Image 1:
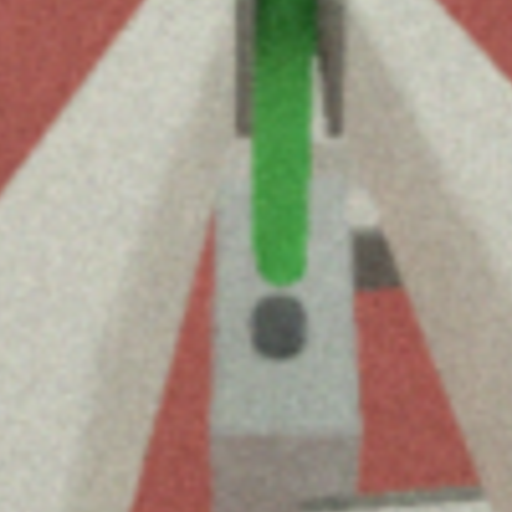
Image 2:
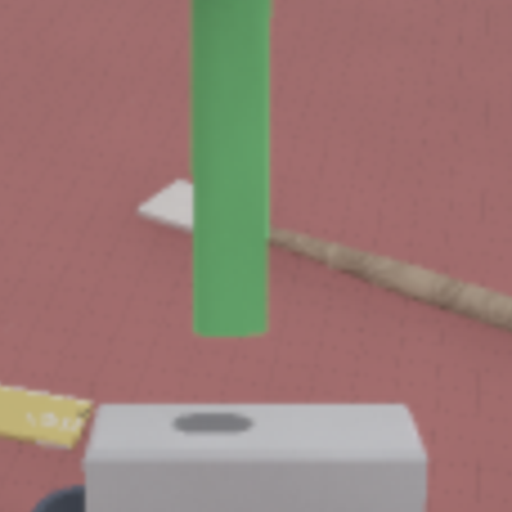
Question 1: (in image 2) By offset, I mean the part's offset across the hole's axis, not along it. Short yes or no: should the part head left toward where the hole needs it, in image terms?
Yes
